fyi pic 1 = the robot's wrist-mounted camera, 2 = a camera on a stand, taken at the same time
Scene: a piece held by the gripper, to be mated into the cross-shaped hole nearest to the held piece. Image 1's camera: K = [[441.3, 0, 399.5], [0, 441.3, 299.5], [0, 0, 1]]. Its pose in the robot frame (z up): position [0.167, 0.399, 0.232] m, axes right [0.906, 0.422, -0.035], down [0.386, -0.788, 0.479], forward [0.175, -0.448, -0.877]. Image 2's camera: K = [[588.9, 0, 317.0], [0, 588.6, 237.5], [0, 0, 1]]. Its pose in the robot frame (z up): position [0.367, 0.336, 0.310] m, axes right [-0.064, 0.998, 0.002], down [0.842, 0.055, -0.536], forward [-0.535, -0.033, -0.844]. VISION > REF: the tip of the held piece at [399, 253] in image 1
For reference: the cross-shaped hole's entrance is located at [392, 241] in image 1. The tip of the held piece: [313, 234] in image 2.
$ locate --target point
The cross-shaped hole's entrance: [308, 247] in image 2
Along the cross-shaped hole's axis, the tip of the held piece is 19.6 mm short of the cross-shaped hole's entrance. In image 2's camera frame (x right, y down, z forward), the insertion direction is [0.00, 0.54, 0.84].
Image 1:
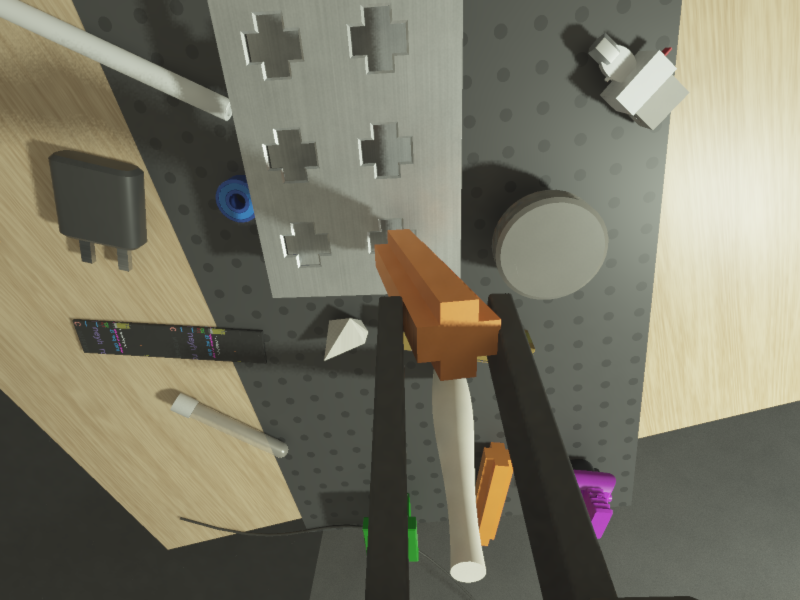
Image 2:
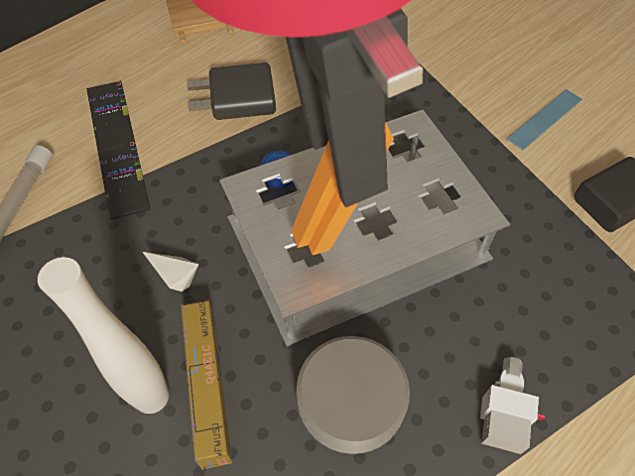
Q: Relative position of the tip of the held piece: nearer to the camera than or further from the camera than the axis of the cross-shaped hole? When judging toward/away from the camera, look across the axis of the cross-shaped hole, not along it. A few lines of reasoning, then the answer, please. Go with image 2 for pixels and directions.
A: Image 2: tip at [313, 234], cross-shaped hole at [308, 247]
Image 1: tip at [399, 253], cross-shaped hole at [392, 241]
Let g be the gap along the axis, d the offset away from image 2's camera, and s the offset to the right in image 2
s ≈ 3.2 mm
In image 2 it looks 7.4 mm out along the axis: 0.52 g + 0.85 d - 0.01 s = 7.4
In image 1 it looks 4.0 mm across the axis (right is positive): -0.98 d + 0.21 s = 4.0
Solving: g = 19.8 mm, d = -3.4 mm
=> nearer

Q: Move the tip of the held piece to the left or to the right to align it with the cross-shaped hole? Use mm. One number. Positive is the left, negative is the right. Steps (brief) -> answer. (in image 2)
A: Tip at [313, 234], cross-shaped hole at [308, 247]
Gap along the axis ≈ 19.6 mm
Pushed straight in, it lands at [313, 252]
Its miss has a component of 5.5 px to the right
Scale that way ≈ 1.74 px/mm
Offset = 5.5 / 1.74 = 3.2 mm
=> 3.2

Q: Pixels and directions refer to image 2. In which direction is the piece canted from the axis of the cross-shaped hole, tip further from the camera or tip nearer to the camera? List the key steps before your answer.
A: Tip at [313, 234]
50 mm back along its center line: [335, 190]
If it were straight, that would be at [313, 176]
The difference has a component of 11.5 px nearer to the camera
At about 1.69 px/mm, that's 11.5 / 1.69 = 6.8 mm
Its back end leans asin(6.8 / 50) = 8° that way, so its tip points further from the camera
=> further

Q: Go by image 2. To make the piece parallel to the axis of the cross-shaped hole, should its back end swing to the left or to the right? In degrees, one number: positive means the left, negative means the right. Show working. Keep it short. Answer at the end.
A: Tip at [313, 234]
50 mm back along its center line: [335, 190]
If it were straight, that would be at [313, 176]
The difference has a component of 22.2 px to the right
At about 2.13 px/mm, that's 22.2 / 2.13 = 10.4 mm
Its back end leans asin(10.4 / 50) = 12° that way, so its tip points to the left
=> 12

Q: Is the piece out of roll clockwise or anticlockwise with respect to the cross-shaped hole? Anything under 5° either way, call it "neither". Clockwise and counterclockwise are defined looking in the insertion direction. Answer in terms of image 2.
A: neither

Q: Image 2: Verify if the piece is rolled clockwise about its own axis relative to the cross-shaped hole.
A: yes
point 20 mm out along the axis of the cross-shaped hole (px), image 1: [390, 257]
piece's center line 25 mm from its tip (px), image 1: [409, 268]
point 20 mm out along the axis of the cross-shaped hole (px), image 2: [307, 228]
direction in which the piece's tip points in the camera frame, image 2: [-0.21, 0.41, 0.89]
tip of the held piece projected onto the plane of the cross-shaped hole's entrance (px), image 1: [400, 238]
